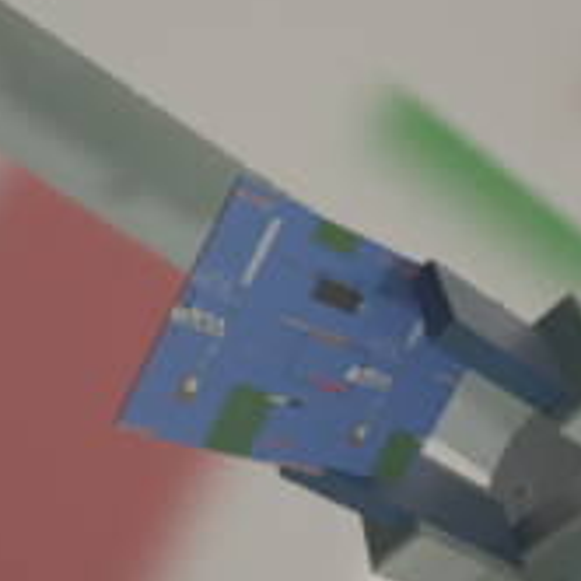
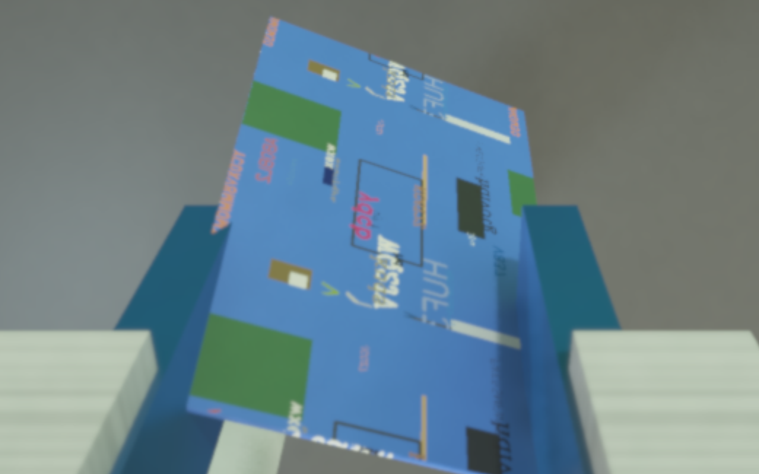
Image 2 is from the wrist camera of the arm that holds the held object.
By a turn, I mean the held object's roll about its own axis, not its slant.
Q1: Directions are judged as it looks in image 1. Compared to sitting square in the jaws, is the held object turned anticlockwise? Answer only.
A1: Yes
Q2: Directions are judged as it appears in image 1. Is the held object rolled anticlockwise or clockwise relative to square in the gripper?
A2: Anticlockwise
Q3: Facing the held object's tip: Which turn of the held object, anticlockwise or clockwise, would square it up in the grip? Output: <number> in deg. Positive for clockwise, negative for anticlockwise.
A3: 24
